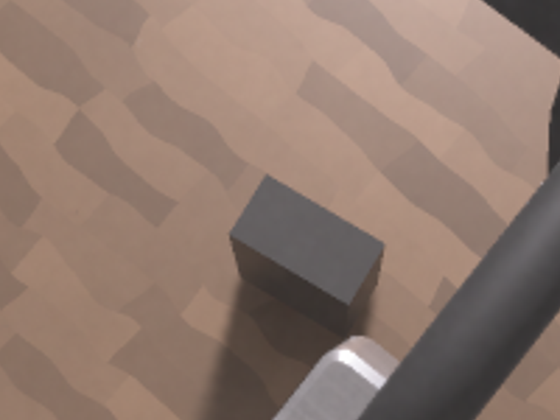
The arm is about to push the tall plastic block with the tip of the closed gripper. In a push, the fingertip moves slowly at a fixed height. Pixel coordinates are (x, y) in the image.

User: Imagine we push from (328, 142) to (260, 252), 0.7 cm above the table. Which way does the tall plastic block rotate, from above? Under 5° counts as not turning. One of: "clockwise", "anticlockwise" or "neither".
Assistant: anticlockwise
